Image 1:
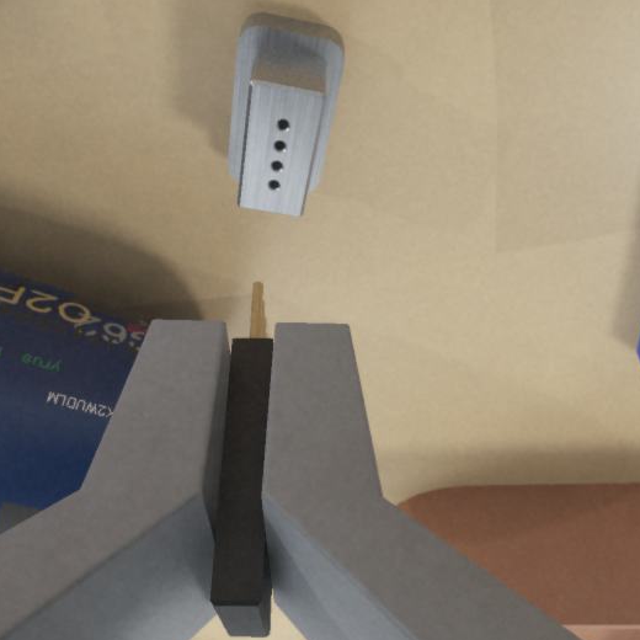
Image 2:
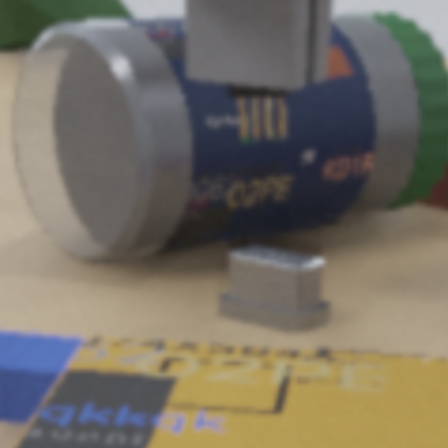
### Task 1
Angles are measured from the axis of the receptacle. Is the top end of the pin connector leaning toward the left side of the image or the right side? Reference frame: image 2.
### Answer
Left side
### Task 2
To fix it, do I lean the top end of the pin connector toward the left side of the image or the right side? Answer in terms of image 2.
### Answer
Right side
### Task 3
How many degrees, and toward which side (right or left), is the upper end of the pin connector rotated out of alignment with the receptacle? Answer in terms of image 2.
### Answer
6° to the left
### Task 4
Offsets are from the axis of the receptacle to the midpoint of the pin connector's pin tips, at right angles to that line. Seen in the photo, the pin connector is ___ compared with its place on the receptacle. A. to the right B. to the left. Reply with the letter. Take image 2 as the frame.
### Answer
B
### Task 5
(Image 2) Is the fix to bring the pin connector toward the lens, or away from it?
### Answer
Toward the lens, 2.3 mm.
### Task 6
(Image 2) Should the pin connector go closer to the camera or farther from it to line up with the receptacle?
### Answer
Closer
